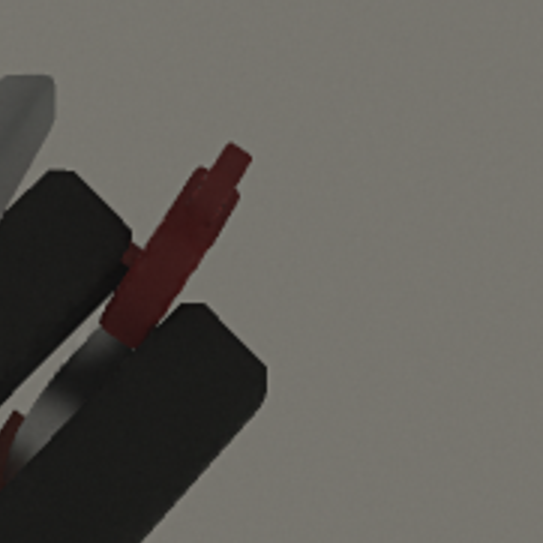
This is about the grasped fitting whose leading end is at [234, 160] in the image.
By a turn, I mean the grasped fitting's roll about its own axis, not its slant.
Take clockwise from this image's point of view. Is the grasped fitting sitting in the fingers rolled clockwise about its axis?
No
